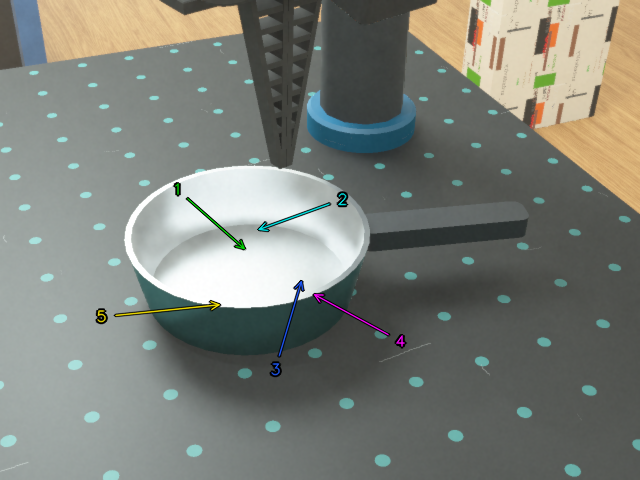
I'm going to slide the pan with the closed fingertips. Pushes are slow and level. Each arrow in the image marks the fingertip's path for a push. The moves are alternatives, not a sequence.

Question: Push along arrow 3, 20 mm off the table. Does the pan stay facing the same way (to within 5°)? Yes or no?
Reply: No

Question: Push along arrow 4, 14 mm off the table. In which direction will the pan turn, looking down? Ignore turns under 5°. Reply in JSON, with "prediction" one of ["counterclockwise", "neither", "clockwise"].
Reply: {"prediction": "neither"}
